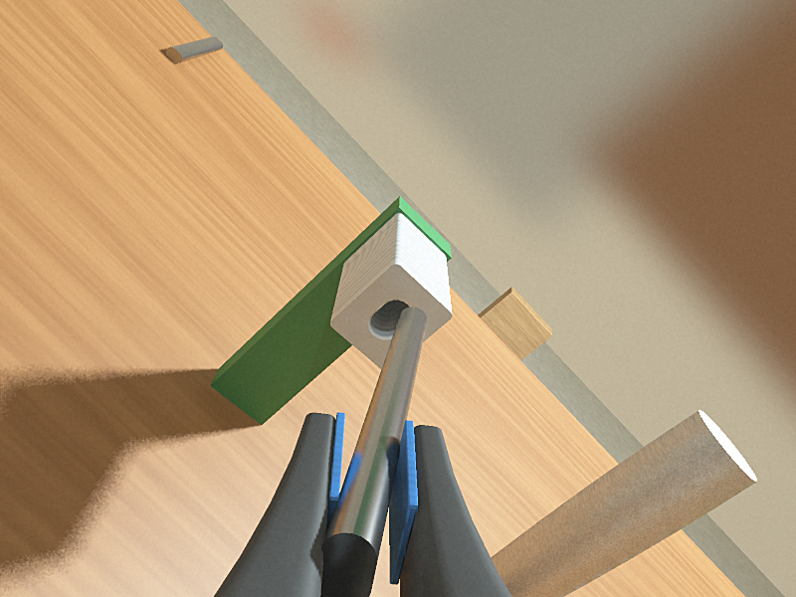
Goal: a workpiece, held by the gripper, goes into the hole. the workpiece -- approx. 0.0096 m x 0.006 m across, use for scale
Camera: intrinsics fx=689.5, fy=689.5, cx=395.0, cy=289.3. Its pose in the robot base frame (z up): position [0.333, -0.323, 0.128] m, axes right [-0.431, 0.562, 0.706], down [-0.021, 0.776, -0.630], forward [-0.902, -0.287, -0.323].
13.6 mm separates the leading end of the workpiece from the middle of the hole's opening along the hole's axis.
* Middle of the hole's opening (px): (390, 319)
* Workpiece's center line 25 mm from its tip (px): (399, 373)
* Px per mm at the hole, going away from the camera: 3.7
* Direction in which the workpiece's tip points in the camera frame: [0.11, -0.27, 0.96]
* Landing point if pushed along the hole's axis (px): (411, 299)
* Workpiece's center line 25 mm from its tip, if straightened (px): (410, 394)
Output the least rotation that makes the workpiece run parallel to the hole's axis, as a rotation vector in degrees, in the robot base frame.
[-2, 3, 10]
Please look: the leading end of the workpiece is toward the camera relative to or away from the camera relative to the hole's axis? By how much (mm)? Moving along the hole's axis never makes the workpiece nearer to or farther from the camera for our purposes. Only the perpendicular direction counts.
6 mm toward
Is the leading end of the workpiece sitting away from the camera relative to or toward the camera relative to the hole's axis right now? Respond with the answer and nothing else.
Toward
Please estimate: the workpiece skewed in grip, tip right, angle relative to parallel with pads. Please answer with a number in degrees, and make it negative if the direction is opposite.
9
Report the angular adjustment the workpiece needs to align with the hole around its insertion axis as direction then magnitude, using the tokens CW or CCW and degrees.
CW 36
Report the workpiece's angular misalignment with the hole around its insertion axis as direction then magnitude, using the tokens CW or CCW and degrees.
CCW 36
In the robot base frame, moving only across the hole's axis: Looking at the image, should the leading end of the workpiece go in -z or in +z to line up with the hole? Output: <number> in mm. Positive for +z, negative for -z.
-7
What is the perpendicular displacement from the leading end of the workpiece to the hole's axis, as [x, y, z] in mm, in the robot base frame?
[-0.2, 0.3, -7.2]
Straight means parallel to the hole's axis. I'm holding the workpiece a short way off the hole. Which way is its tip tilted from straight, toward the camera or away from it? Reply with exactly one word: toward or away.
away
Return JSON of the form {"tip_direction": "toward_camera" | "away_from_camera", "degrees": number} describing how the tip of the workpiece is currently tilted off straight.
{"tip_direction": "away_from_camera", "degrees": 10}
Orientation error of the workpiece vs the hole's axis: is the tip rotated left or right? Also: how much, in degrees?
5° right
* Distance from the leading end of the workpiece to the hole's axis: 7 mm
